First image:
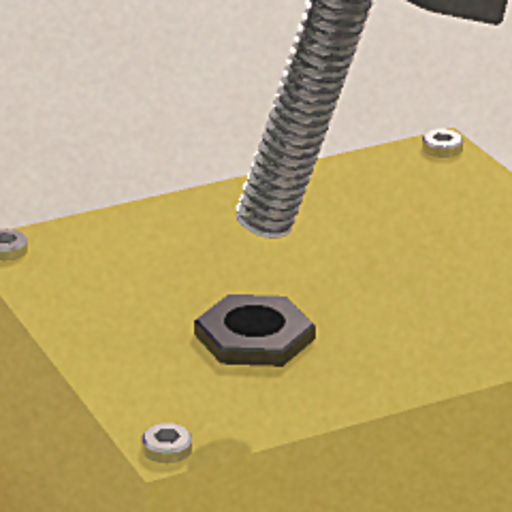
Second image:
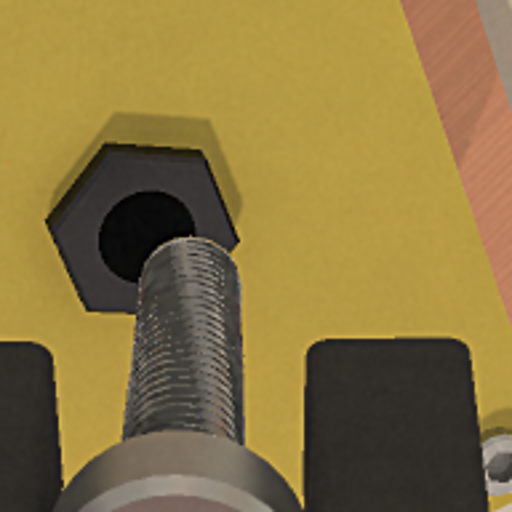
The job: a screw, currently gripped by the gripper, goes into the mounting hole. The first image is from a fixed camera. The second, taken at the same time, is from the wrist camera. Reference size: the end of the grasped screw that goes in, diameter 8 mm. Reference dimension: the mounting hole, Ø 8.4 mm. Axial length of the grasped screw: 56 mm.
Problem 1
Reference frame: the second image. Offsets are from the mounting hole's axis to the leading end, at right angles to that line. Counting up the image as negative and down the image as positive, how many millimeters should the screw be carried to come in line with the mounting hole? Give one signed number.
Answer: +3 mm
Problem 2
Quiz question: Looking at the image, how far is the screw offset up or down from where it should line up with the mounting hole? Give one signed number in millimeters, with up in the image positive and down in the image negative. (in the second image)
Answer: +3 mm
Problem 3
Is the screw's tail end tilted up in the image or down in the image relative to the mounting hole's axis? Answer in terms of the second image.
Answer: Up
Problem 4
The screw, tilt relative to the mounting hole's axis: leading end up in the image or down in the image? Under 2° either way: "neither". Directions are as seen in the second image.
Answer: Down
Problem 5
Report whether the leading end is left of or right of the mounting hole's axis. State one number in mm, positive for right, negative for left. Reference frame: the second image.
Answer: 0
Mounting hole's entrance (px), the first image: (254, 320)
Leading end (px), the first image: (263, 222)
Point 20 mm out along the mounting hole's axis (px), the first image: (257, 192)
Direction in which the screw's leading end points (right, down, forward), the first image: [-0.24, 0.80, 0.56]
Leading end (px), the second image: (190, 283)
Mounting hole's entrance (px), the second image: (147, 237)
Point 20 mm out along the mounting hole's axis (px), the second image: (206, 332)
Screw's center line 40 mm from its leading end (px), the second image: (181, 489)
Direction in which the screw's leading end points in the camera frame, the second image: [-0.01, -0.36, 0.93]
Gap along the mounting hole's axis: 17 mm
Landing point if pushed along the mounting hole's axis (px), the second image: (140, 205)
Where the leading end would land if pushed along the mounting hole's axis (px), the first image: (261, 332)
